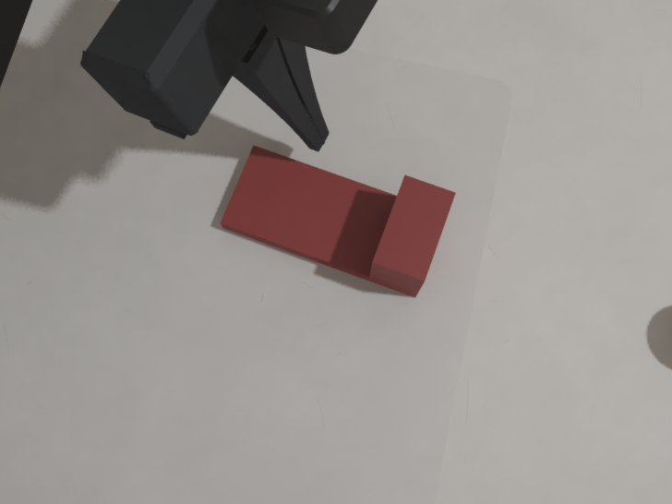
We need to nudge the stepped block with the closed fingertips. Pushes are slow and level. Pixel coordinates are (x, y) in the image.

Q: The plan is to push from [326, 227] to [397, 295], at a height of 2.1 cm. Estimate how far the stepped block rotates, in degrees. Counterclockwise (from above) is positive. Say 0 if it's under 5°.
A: 18
